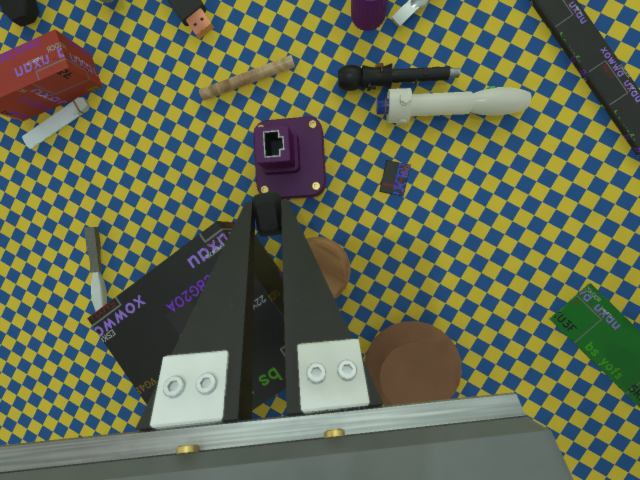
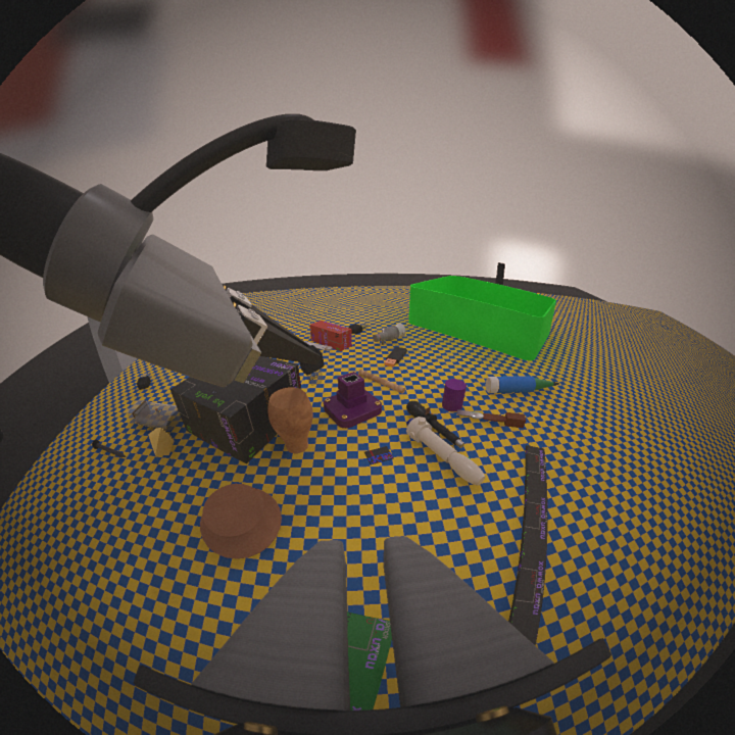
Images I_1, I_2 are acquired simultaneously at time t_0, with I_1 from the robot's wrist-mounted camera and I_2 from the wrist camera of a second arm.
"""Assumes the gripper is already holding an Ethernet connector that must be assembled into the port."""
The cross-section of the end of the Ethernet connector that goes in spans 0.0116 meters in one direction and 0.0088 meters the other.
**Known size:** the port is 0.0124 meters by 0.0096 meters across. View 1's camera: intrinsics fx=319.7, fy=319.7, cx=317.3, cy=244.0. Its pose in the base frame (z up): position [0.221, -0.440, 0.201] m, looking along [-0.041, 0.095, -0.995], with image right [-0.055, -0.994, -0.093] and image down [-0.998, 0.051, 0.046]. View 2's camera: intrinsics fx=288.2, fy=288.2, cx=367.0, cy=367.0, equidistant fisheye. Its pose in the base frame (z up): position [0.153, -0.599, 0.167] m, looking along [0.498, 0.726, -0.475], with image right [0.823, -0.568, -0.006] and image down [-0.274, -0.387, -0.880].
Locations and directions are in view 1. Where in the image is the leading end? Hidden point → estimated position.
(272, 209)
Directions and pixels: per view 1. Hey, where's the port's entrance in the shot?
(271, 143)
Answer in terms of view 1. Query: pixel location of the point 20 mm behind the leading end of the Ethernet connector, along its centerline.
(269, 213)
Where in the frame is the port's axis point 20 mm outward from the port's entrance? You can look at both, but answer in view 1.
(261, 132)
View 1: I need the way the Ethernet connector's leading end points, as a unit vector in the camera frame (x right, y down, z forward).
[-0.07, -0.19, 0.98]
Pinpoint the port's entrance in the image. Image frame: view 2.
(350, 378)
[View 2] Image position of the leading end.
(315, 381)
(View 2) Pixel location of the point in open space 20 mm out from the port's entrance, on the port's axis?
(350, 358)
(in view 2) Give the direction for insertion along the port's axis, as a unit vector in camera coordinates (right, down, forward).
[0.01, 0.88, 0.47]
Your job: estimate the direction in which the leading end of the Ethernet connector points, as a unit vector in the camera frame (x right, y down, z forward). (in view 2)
[0.05, 0.75, 0.66]
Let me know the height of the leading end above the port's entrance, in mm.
9
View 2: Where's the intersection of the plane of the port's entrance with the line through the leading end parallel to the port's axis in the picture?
(316, 390)
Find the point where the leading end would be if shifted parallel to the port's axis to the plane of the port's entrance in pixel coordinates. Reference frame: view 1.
(276, 210)
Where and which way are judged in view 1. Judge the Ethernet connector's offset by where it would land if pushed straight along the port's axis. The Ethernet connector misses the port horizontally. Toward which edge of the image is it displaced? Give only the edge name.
right
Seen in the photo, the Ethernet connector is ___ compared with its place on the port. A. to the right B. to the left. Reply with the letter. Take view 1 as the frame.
A
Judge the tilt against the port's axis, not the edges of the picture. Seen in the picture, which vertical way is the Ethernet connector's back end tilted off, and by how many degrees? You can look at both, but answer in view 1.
Down, 9°
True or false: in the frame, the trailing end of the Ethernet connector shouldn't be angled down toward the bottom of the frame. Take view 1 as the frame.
True
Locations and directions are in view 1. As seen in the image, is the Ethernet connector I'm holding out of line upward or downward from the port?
downward
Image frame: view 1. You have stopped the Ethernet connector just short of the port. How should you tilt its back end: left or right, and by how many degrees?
Left, 10°
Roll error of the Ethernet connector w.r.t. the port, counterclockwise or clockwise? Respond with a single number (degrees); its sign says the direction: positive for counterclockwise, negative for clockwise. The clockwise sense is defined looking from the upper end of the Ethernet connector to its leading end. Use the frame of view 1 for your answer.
5
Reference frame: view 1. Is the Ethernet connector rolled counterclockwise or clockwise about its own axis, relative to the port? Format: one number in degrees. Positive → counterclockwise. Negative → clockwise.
5
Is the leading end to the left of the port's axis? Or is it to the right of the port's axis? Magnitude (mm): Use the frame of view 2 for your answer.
31 mm left
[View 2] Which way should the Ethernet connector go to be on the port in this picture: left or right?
right
